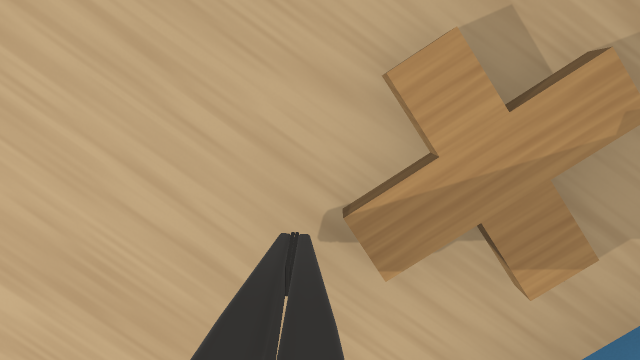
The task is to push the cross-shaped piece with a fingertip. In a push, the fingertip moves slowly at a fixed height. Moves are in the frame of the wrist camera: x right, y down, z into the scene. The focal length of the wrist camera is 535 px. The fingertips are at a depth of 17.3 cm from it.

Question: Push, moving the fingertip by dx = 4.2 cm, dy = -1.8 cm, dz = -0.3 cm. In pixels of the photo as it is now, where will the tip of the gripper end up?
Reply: [427, 190]

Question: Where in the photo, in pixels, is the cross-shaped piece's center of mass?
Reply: [487, 165]

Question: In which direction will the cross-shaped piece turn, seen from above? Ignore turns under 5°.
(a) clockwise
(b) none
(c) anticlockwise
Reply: b

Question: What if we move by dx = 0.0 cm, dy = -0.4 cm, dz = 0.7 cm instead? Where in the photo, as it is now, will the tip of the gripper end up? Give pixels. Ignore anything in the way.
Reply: [295, 230]

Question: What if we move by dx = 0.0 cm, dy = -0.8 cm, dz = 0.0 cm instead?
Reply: [294, 222]
